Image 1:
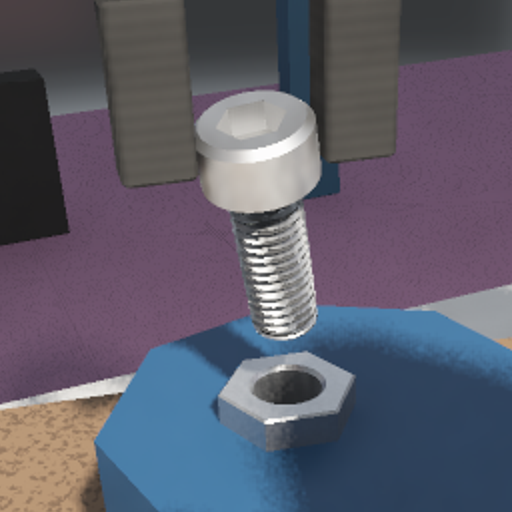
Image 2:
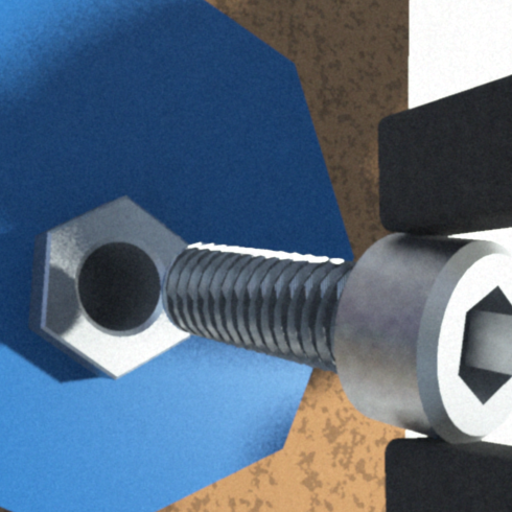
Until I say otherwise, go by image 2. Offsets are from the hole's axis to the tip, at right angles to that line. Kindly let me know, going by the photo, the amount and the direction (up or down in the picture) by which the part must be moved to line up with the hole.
Up, 1.0 mm

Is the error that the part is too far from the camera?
Yes

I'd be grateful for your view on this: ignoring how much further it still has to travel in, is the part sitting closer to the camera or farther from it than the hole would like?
farther

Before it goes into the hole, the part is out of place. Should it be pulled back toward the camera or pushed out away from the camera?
Pulled back

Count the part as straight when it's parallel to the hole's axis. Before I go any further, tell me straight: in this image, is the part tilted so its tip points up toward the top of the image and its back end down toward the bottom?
Yes

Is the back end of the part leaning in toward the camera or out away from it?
away

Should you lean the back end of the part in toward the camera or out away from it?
toward

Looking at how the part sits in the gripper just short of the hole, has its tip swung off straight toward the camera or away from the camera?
Its tip has swung 13° toward the camera.
